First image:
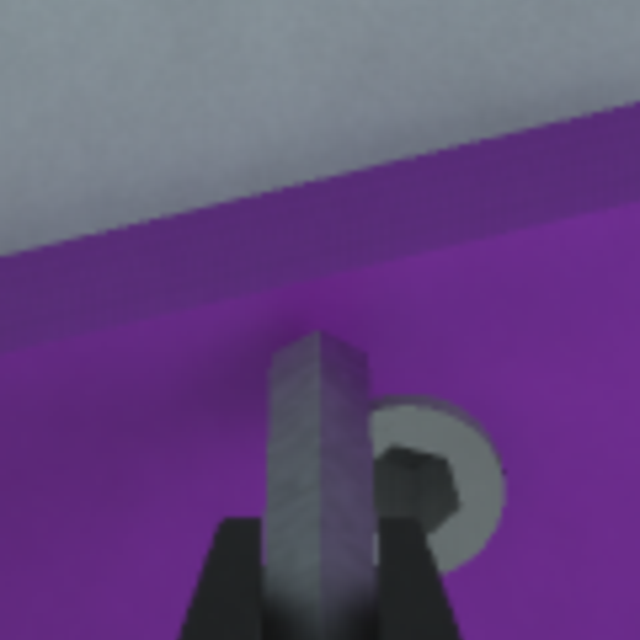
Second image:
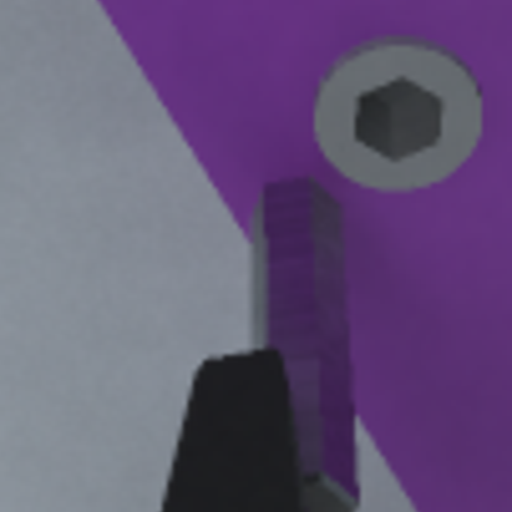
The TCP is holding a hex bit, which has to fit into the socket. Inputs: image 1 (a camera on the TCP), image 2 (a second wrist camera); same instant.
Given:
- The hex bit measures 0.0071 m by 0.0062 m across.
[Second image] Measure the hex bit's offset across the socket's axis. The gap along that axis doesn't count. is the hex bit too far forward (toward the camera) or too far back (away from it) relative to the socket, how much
too far back, 6.8 mm
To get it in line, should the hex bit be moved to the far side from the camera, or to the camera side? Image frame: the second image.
To the camera side, 6.8 mm.
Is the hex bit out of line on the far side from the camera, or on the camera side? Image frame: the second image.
On the far side from the camera, 6.8 mm.
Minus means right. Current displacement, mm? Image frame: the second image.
8.3 mm
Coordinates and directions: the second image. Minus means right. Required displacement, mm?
-8.3 mm
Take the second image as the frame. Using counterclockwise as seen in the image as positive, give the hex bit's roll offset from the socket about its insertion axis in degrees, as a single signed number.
-15
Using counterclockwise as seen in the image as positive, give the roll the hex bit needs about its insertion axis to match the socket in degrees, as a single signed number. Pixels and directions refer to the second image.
15
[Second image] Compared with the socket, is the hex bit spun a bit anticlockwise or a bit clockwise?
clockwise
